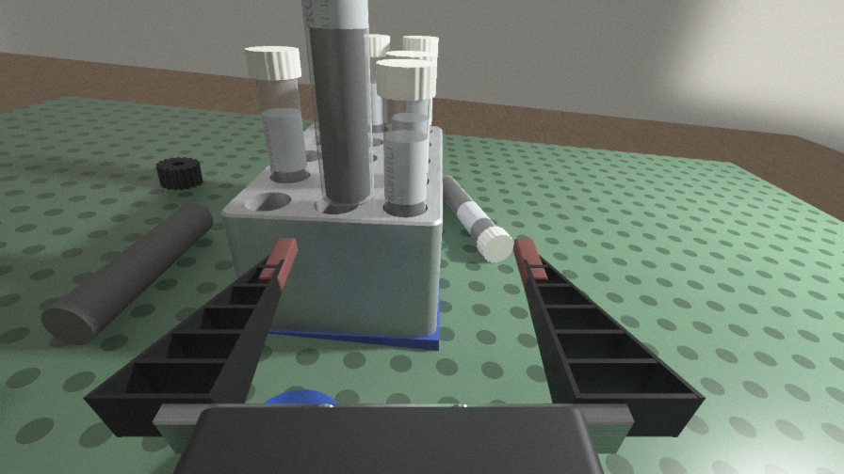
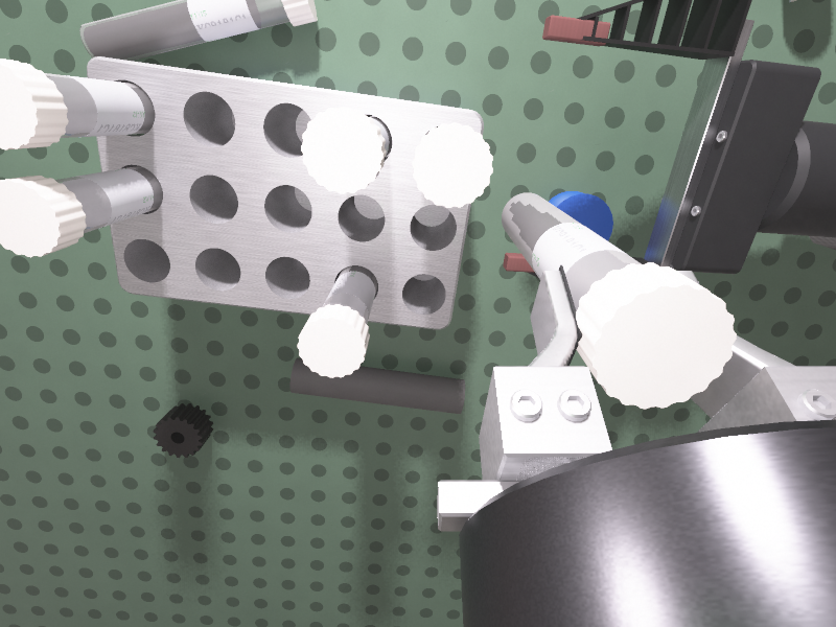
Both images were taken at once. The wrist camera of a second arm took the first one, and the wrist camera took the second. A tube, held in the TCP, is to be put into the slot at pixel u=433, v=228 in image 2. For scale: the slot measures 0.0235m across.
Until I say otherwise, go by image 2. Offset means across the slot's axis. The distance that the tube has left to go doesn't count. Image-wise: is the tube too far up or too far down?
Too far up
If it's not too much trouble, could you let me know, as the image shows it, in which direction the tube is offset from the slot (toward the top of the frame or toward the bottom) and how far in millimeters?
Toward the top of the frame, 10.4 mm
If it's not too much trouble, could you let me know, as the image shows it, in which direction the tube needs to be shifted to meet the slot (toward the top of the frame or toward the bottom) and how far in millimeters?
Toward the bottom of the frame, 10.4 mm
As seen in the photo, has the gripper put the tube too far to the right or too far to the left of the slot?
It has put it too far to the right.
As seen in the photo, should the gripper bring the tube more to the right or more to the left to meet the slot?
It should bring it more to the left.
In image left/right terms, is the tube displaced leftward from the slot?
No
